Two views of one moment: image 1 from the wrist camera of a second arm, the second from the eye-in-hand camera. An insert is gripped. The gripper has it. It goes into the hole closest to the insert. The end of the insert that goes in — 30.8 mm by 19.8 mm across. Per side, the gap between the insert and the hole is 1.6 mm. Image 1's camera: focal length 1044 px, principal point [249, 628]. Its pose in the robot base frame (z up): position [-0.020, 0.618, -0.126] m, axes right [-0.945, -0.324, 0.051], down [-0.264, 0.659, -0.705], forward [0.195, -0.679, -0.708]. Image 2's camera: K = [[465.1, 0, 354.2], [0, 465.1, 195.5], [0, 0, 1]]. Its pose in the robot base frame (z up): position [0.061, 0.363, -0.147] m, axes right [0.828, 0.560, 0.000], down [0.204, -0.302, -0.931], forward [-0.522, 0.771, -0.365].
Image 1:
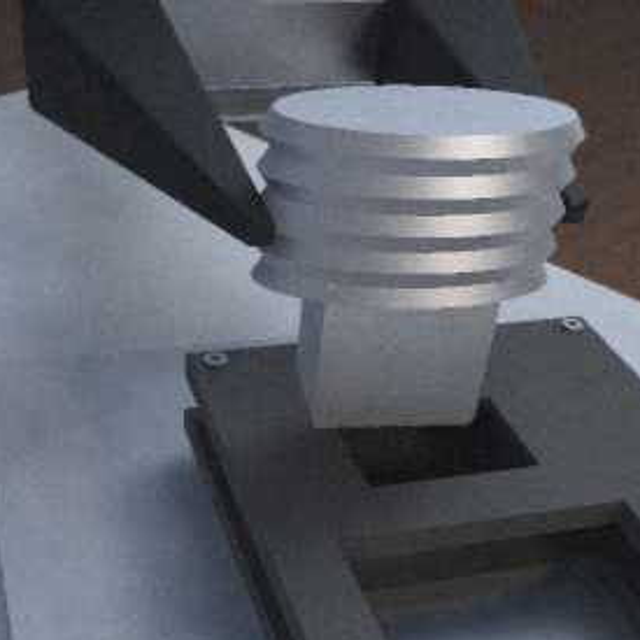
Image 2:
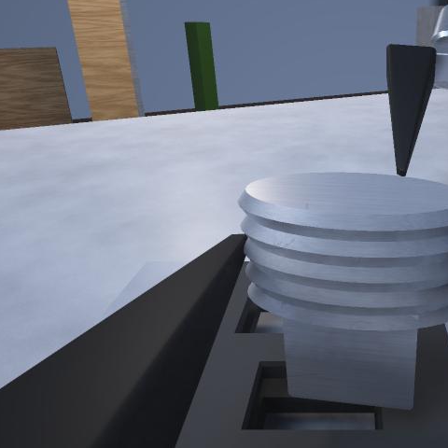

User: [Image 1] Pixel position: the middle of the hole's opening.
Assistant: [431, 439]
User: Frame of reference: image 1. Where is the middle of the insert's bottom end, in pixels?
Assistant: [381, 399]
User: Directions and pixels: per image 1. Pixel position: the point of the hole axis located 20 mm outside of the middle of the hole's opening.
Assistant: [450, 350]
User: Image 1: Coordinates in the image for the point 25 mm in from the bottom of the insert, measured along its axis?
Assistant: [400, 276]
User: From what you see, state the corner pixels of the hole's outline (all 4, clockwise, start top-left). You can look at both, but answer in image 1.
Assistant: [333, 416], [485, 399], [534, 463], [371, 484]
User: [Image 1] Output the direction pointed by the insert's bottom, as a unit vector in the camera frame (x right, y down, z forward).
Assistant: [-0.05, 0.72, 0.69]
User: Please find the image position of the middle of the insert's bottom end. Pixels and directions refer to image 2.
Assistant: [355, 375]
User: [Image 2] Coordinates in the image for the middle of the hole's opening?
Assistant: [315, 392]
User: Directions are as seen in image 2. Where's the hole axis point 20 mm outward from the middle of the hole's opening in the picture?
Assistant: [313, 333]
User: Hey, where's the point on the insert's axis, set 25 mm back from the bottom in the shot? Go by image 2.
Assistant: [354, 296]
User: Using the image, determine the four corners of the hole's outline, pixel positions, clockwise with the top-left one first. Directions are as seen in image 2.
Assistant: [262, 363], [375, 363], [379, 426], [245, 426]
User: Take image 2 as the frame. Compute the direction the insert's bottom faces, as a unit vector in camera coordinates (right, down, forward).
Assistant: [0.00, 0.92, 0.39]
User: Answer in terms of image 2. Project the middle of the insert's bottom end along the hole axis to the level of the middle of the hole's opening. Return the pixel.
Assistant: [355, 400]
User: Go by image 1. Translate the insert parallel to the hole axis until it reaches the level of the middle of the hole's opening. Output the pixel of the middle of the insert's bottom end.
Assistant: [375, 437]
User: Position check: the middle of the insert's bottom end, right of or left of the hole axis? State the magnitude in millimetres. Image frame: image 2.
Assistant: 10.8 mm right
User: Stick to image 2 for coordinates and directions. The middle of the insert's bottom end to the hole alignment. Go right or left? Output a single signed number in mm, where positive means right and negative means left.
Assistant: -10.8
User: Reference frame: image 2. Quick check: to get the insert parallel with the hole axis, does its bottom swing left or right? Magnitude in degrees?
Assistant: 0 deg
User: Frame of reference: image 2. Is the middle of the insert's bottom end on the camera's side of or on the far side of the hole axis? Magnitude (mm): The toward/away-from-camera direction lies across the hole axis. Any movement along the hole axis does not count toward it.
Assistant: 3.5 mm to the camera's side
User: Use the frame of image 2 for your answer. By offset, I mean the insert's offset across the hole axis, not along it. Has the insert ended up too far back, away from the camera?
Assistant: No
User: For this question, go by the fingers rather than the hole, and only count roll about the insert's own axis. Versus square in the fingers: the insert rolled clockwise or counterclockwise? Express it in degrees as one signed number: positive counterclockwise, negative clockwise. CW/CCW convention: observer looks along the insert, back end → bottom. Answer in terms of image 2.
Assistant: -8
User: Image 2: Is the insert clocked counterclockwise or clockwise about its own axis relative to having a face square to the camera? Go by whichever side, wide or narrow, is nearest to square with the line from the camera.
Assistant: Clockwise
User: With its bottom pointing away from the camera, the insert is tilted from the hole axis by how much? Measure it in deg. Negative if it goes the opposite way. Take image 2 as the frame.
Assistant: 1
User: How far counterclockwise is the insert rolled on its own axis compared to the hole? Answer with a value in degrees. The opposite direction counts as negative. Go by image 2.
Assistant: -8
